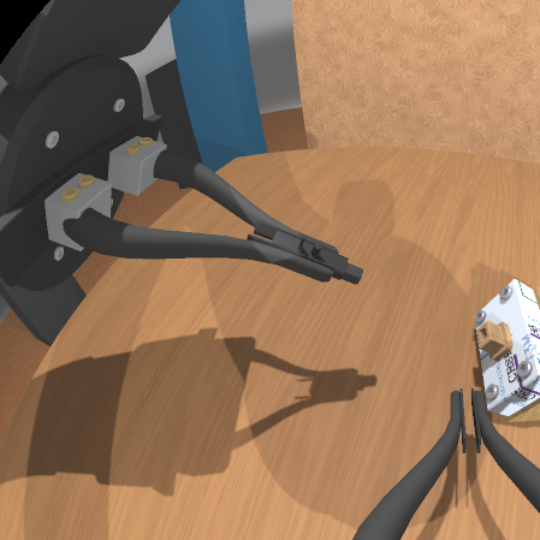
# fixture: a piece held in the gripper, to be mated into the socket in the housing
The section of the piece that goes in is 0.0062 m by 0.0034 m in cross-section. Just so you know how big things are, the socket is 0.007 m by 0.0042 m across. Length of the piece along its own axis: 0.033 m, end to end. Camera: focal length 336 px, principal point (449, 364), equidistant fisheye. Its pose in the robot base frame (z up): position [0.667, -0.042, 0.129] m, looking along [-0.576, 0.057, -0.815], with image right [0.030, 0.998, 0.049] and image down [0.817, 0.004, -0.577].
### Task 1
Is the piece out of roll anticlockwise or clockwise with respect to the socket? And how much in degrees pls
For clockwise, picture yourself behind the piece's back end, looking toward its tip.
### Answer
Can't tell exactly from this view: probably between 27 degrees clockwise and 4 degrees anticlockwise. A closer look or another angle would help.
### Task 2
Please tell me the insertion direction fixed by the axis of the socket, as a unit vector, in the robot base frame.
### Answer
[-0.03, 0.85, -0.53]
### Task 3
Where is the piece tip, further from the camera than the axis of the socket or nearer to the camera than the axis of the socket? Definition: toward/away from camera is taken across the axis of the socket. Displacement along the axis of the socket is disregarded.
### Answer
Further
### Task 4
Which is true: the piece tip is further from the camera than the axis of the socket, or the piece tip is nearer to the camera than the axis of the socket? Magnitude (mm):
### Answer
2 mm further
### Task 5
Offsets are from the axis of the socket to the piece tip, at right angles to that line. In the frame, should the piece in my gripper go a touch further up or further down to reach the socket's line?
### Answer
down
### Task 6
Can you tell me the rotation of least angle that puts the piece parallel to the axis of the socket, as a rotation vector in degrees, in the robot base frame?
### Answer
[1, 0, -1]
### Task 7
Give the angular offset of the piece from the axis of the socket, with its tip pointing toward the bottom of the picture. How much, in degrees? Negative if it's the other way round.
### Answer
0
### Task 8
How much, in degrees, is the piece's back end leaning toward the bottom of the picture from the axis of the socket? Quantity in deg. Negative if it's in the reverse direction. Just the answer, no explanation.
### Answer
0
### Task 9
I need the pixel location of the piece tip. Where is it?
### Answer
(360, 276)
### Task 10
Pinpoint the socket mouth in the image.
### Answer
(483, 334)
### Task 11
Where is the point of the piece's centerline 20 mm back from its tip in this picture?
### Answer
(307, 254)
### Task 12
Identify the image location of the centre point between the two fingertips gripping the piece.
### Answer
(334, 265)
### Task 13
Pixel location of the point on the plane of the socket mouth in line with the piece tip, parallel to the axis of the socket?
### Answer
(482, 328)
